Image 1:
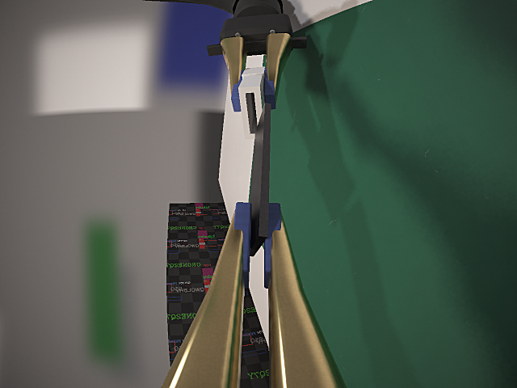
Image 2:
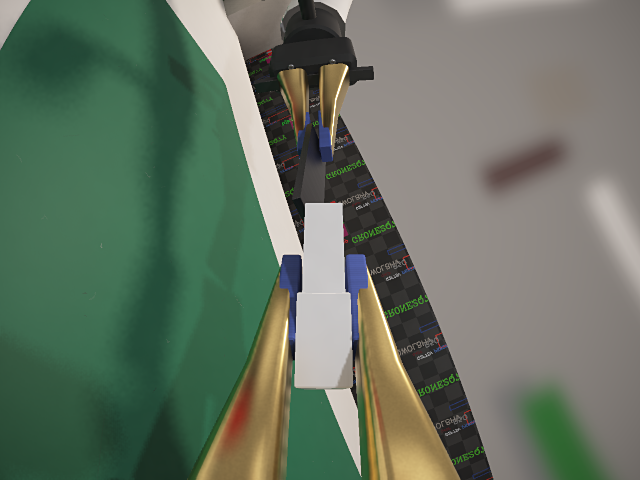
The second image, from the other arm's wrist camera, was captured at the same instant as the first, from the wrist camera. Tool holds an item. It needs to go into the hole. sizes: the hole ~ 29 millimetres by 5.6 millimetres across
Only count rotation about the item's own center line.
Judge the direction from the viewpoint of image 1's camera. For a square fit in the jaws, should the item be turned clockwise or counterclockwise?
counterclockwise

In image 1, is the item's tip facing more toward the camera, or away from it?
away
